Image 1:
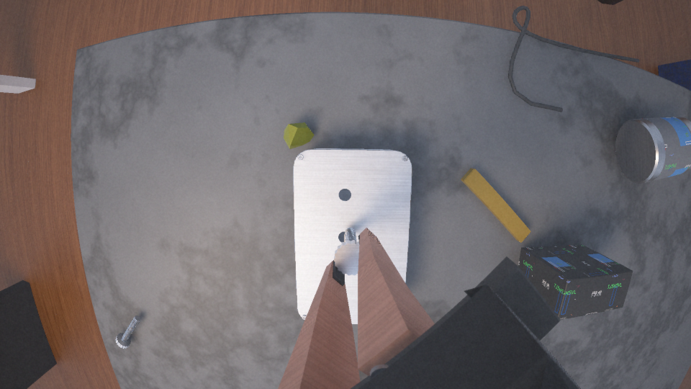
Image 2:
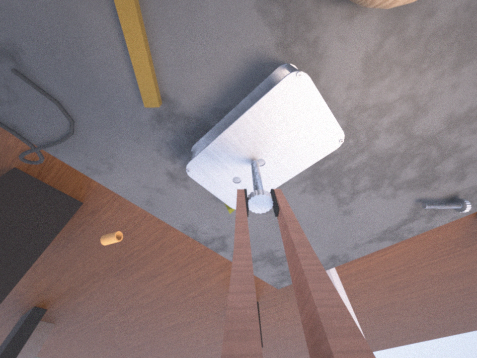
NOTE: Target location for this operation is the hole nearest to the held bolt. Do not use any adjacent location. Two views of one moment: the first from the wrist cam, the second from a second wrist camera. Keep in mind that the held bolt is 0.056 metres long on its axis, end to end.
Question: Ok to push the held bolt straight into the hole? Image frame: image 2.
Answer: Not yet. Move the held bolt 5.7 mm right and 1.4 mm away from the camera. Then push it straight in.

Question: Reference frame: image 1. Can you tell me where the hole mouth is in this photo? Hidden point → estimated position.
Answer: (344, 237)

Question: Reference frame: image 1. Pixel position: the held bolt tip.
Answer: (350, 232)

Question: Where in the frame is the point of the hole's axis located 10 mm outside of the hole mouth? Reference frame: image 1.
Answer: (344, 241)

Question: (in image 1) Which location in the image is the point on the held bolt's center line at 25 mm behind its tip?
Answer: (350, 243)

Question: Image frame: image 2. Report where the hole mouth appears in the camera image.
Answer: (260, 162)

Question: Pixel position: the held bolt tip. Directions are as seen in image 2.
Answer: (254, 163)

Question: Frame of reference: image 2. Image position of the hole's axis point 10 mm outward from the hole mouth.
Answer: (262, 168)

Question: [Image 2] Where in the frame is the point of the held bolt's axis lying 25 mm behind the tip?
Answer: (257, 179)

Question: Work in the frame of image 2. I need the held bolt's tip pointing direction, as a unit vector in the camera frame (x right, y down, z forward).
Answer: [-0.01, -0.59, 0.81]

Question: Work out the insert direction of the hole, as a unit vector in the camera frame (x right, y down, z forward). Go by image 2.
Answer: [-0.03, -0.61, 0.79]

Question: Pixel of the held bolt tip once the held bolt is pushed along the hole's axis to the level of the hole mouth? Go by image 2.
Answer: (254, 162)

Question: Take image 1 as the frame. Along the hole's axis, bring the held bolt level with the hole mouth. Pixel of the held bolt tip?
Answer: (350, 231)

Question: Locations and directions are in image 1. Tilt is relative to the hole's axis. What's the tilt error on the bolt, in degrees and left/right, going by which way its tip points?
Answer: 2° left

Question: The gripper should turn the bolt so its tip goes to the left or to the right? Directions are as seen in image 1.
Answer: So the tip goes to the right.
